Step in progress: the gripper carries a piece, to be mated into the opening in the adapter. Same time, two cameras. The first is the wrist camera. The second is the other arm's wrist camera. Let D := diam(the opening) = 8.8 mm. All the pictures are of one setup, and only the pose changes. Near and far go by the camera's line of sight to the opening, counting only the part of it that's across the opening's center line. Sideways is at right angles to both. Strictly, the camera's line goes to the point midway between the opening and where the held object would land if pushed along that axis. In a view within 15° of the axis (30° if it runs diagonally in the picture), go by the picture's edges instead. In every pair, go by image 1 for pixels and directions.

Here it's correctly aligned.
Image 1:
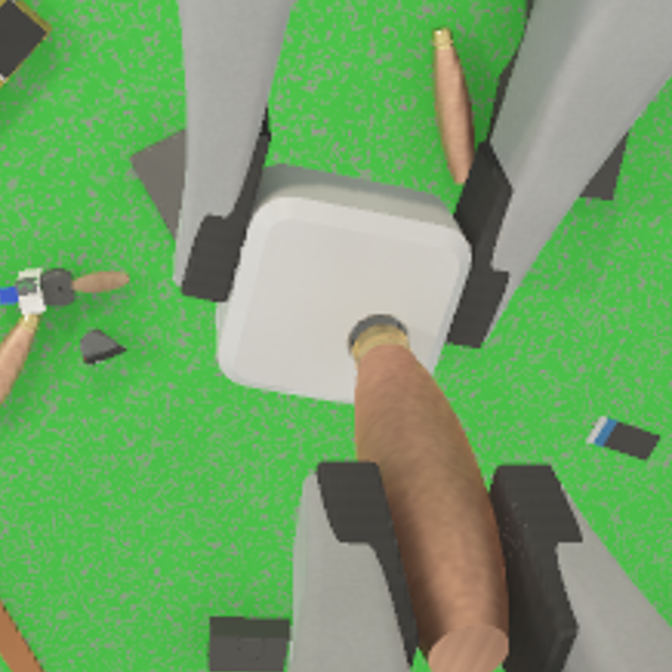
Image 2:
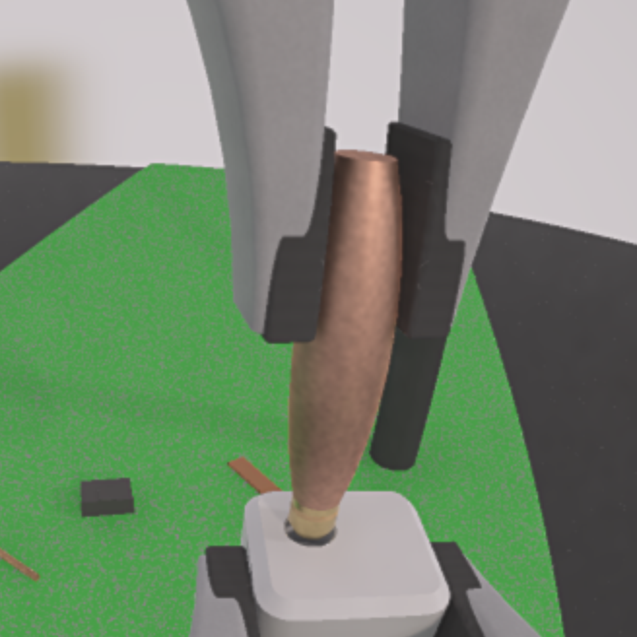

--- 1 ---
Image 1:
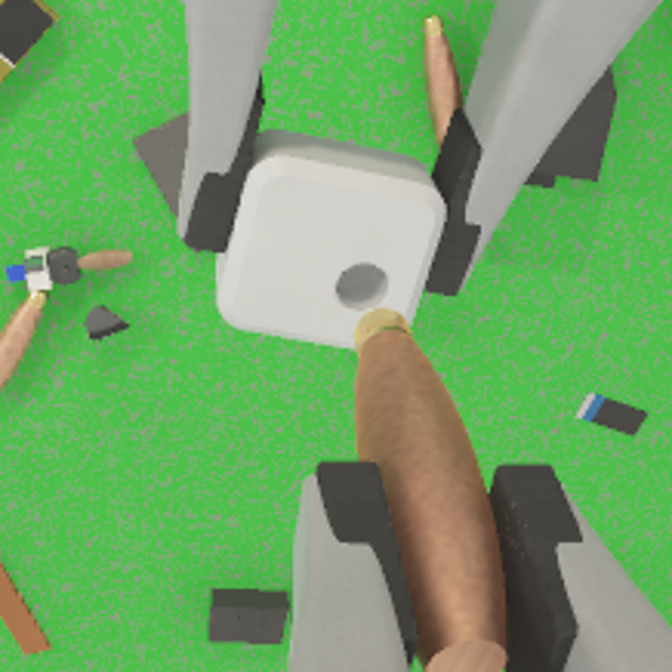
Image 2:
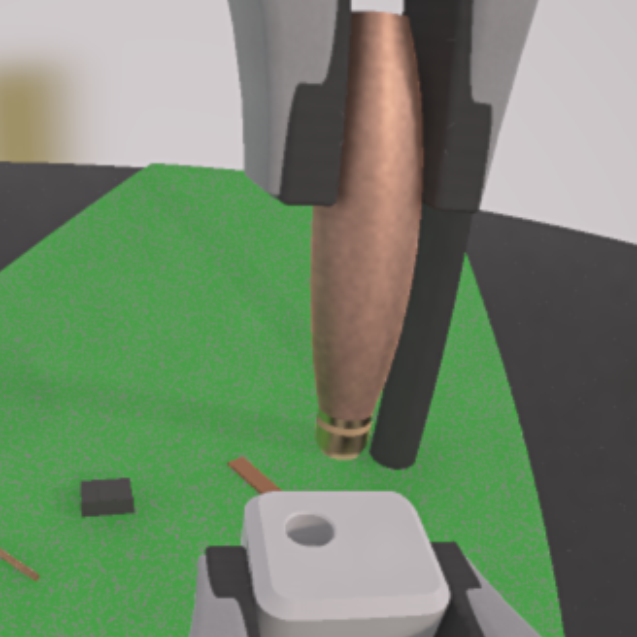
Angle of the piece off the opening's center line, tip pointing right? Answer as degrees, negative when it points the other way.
1.2
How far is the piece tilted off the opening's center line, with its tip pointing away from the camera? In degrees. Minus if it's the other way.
-3.8
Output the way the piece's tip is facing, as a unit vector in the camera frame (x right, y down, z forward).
[0.05, -0.47, 0.88]
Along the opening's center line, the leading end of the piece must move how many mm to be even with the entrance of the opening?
20 mm
